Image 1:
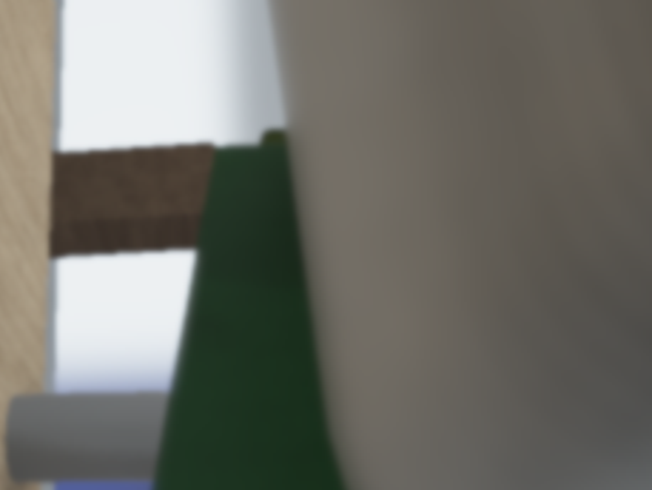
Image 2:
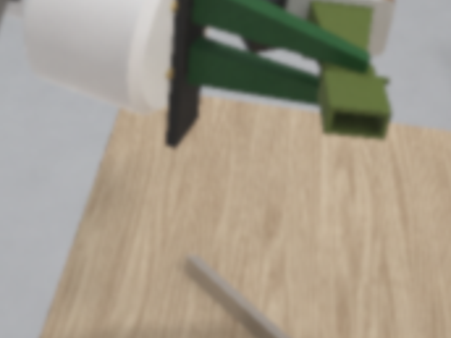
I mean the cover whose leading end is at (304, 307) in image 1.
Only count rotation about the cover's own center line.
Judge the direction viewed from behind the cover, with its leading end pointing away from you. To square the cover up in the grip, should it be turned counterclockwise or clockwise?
clockwise
